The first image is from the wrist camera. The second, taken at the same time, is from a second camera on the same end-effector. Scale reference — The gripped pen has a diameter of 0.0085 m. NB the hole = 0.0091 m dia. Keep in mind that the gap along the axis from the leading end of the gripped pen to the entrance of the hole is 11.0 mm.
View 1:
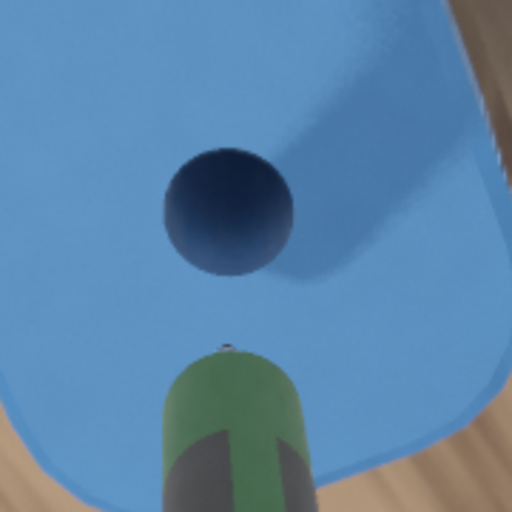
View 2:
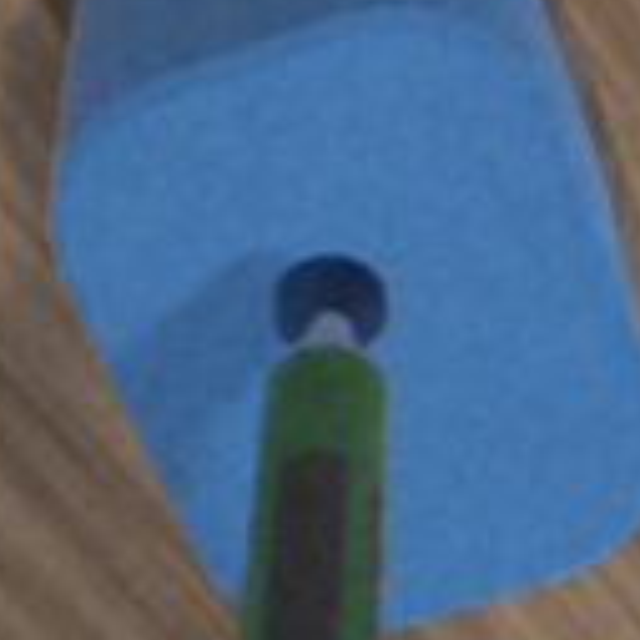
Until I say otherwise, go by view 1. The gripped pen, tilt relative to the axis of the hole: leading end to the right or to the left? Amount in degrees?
4° left

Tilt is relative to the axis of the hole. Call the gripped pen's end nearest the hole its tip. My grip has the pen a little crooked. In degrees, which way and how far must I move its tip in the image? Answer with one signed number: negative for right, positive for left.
-4°

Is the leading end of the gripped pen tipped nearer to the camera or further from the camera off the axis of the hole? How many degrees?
1° further

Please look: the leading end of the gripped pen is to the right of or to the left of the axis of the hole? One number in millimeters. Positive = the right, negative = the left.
1.1

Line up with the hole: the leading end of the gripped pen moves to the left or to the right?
left

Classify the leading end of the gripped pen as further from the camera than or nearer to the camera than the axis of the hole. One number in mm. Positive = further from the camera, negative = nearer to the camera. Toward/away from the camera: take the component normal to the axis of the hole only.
6.1

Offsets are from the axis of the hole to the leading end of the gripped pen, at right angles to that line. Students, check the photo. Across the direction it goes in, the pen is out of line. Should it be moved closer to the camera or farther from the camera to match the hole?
Closer

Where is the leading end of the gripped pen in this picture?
(227, 349)

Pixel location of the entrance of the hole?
(228, 213)

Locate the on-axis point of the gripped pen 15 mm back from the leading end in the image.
(233, 429)

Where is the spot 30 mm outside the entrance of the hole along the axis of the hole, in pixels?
(208, 351)

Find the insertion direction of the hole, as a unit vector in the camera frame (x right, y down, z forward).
[0.00, -0.42, 0.91]

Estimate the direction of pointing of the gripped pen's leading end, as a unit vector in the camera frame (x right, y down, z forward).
[-0.06, -0.42, 0.91]

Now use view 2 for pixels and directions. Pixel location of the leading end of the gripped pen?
(332, 305)

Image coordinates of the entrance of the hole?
(329, 307)

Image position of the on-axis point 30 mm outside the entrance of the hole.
(341, 526)

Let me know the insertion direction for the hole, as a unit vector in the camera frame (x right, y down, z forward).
[0.00, -0.48, 0.88]

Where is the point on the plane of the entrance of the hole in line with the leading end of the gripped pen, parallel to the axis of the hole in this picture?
(328, 234)

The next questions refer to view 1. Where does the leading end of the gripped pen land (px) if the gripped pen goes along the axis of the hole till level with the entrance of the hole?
(233, 300)
